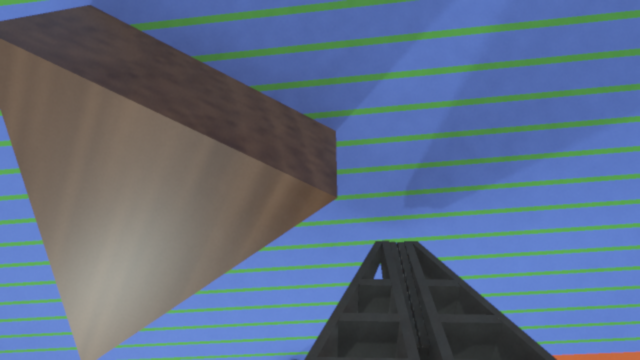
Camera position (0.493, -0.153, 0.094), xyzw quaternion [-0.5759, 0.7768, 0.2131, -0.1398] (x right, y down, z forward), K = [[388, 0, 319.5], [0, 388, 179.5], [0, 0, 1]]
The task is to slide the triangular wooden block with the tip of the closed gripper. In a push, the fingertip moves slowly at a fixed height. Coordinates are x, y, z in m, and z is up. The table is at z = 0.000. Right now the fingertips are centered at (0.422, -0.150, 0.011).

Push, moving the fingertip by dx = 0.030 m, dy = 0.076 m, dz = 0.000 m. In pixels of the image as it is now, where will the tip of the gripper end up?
(94, 229)

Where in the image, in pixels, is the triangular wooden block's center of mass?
(165, 186)

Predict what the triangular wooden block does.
It slides, and turns clockwise by about 35° (seen from above).

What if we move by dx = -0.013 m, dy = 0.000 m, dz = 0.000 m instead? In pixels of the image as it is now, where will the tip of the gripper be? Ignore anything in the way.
(404, 284)

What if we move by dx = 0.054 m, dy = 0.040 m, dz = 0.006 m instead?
(161, 121)

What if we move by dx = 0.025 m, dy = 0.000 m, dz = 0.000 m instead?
(374, 174)

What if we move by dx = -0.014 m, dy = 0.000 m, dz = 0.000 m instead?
(405, 286)
